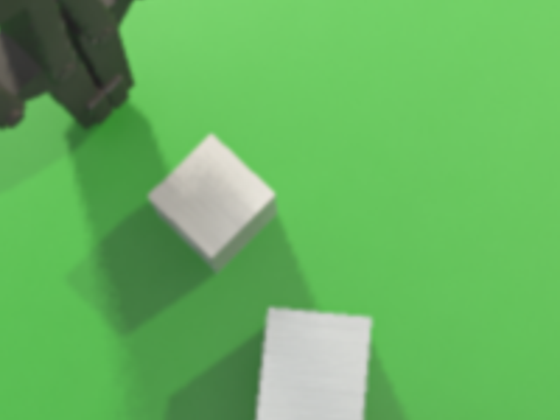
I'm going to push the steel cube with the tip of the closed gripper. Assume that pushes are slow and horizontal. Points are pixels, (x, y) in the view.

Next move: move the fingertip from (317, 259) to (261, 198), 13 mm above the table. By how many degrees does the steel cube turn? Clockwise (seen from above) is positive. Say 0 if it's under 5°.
-21
